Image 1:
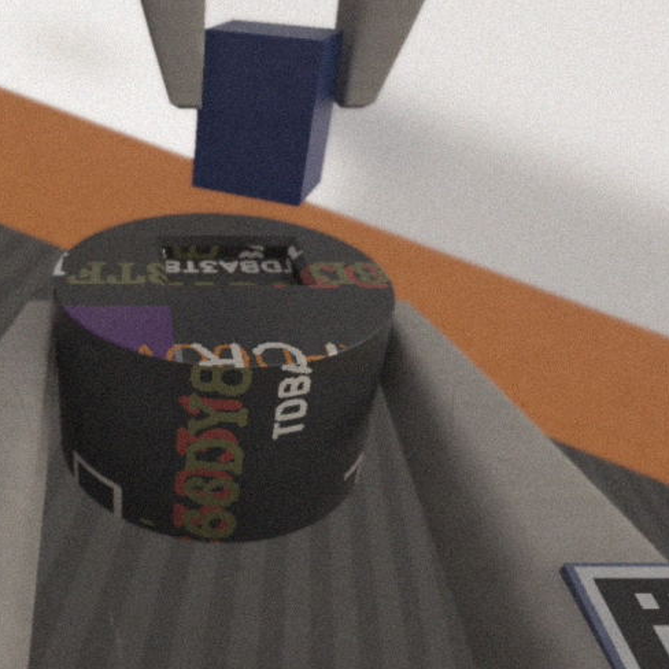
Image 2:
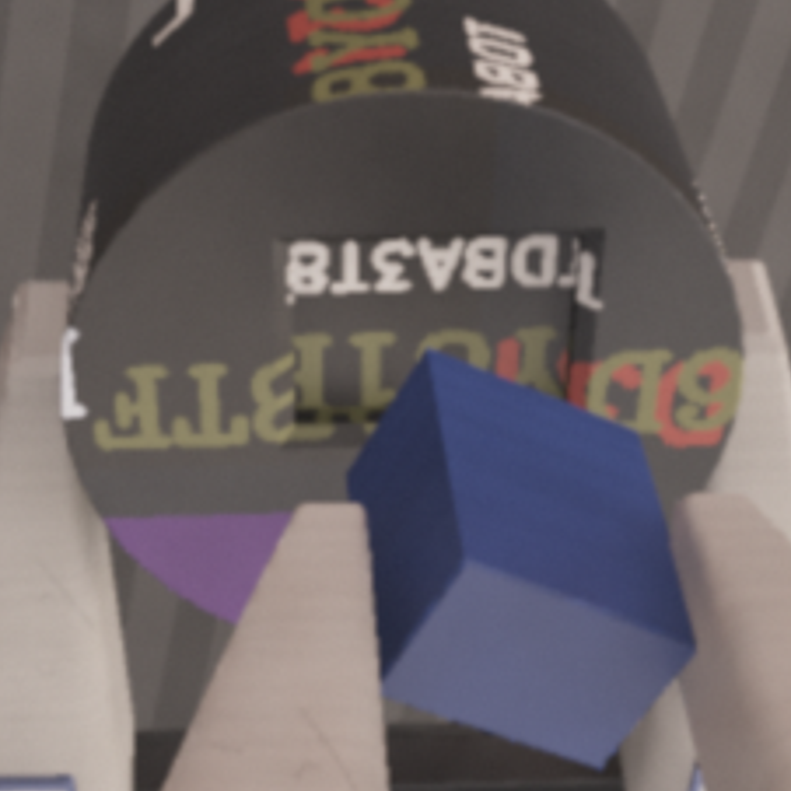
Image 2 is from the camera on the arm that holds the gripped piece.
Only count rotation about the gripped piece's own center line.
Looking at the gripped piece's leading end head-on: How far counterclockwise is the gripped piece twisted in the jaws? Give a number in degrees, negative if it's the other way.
27
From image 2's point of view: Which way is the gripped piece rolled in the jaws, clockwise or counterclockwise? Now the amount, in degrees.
Clockwise, 27 deg
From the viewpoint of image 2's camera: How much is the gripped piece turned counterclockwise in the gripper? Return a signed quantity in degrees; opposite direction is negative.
-27
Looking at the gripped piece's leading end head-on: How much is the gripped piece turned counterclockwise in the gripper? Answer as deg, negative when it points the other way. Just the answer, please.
27
